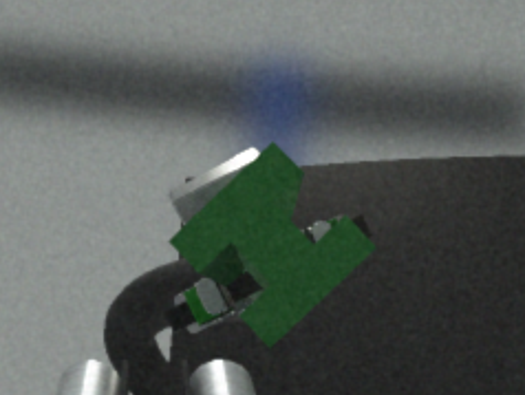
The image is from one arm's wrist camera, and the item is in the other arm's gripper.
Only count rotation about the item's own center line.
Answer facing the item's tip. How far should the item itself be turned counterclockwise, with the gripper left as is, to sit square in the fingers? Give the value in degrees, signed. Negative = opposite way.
-17
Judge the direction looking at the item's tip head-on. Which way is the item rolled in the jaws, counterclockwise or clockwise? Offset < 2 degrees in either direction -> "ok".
Counterclockwise
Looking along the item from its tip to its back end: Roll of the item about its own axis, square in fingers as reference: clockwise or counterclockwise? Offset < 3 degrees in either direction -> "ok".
Counterclockwise
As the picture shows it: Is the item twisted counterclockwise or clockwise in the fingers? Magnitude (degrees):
Counterclockwise, 17 degrees
